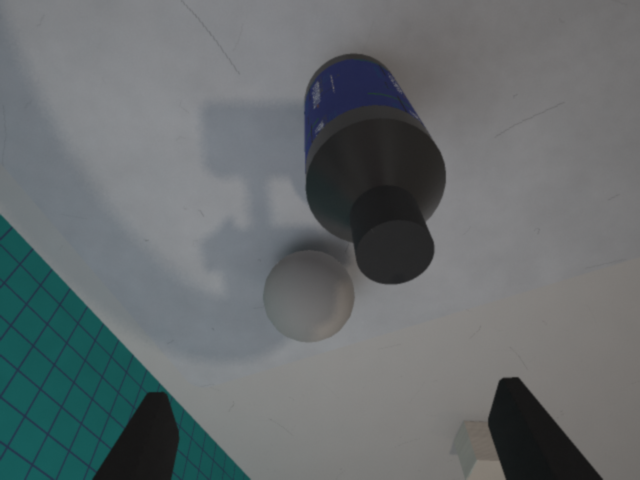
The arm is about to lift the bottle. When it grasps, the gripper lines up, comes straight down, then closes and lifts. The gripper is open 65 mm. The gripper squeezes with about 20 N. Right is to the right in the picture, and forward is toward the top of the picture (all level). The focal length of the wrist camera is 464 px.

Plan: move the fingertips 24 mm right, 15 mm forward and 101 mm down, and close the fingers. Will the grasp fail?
Yes

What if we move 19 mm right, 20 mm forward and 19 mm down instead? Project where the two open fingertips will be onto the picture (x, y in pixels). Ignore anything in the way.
(265, 275) and (568, 263)

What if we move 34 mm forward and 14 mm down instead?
(158, 235) and (504, 223)

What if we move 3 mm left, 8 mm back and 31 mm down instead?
(194, 334) and (437, 324)

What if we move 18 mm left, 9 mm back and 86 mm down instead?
(180, 227) and (358, 221)

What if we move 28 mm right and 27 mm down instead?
(311, 317) and (567, 307)

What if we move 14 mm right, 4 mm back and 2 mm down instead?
(245, 415) and (550, 402)
